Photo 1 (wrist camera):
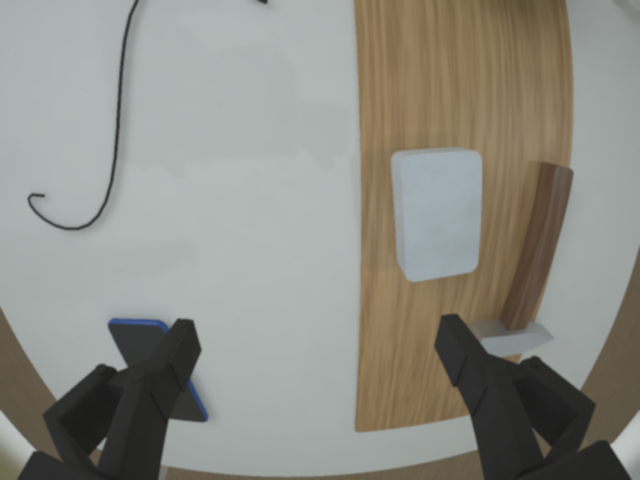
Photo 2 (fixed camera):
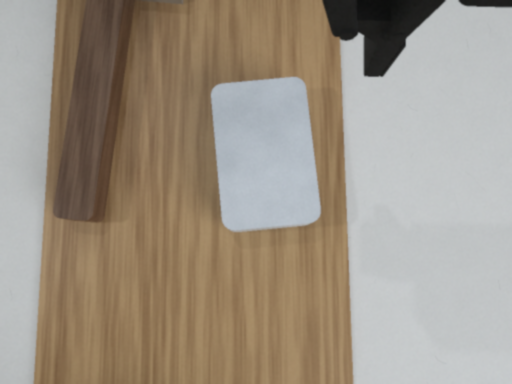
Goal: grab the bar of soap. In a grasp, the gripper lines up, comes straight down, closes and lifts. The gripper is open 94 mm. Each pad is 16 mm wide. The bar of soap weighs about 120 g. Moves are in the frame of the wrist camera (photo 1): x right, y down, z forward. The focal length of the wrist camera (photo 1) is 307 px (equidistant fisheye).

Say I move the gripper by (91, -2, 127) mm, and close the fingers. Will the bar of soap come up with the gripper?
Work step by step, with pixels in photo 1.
Open fingertips: (374, 284) and (479, 279)
Their height above the table: 10 mm
Way in: clear.
Between the pads: nothing. They close 3 mm to the side of it.
Answer: No
